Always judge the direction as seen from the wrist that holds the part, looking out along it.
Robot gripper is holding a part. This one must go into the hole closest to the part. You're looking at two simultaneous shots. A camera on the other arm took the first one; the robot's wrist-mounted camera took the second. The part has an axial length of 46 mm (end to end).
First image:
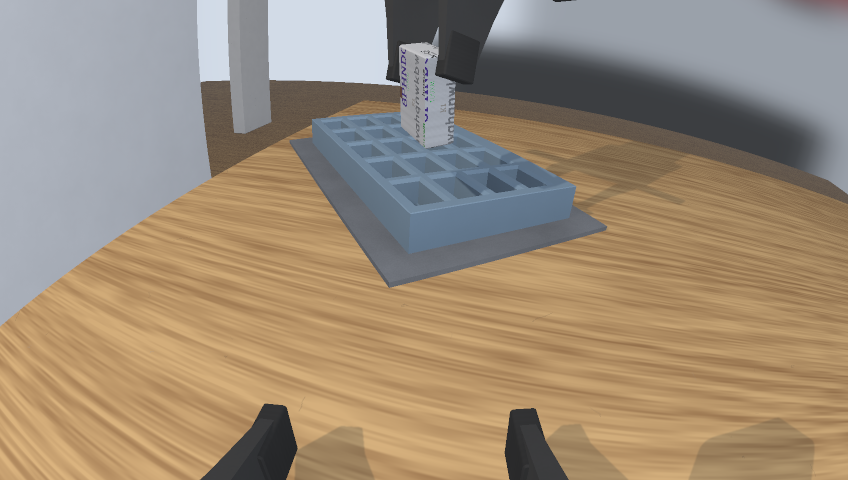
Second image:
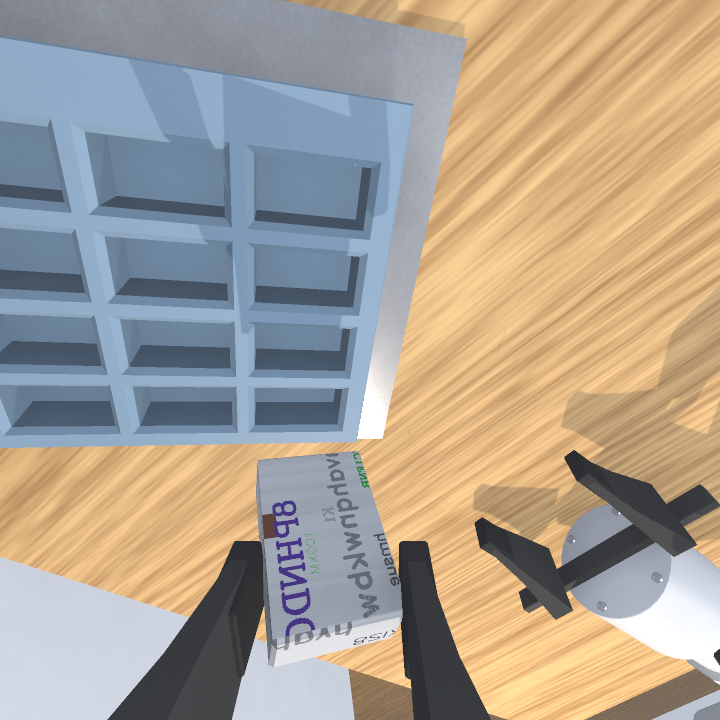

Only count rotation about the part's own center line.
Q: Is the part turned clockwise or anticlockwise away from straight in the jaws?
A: clockwise

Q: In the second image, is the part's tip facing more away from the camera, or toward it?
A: away
